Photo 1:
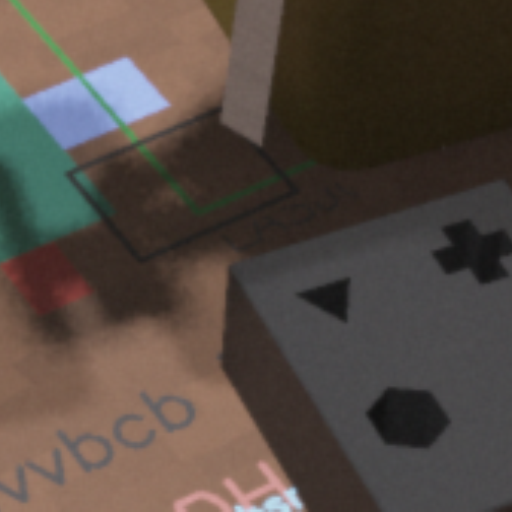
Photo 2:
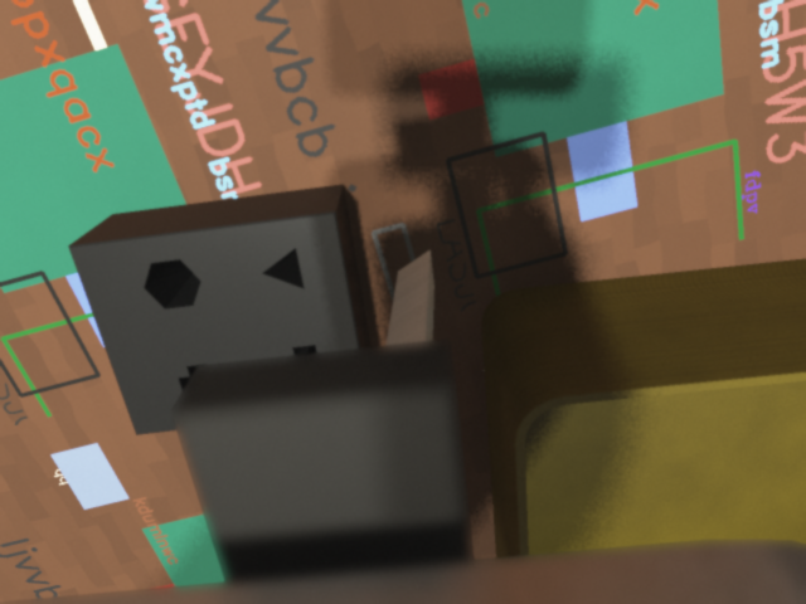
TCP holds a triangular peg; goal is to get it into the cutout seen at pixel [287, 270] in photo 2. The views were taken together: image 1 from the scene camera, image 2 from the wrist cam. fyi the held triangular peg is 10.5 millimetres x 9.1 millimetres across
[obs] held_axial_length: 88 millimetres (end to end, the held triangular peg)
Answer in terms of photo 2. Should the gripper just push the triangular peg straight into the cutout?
Not yet. Swing the triangular peg's rear end 4° right and 2° toward the camera, pivoting on its tip. Move the triangular peg 3.6 cm left and 1.2 cm away from the camera. Then slide it straight in.
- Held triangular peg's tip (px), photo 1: (248, 127)
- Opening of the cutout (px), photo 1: (330, 298)
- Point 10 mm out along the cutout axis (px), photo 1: (333, 264)
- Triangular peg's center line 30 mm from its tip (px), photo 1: (263, 28)
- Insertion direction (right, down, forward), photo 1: [-0.03, 0.79, 0.62]
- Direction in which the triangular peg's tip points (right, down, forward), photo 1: [-0.07, 0.75, 0.66]
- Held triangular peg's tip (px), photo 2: (420, 268)
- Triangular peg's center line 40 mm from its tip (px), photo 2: (414, 342)
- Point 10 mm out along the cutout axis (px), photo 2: (281, 283)
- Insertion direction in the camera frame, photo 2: [-0.02, -0.40, 0.91]
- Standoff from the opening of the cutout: 1.4 cm
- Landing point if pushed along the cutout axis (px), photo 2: (418, 250)
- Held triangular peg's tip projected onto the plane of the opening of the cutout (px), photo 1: (245, 174)
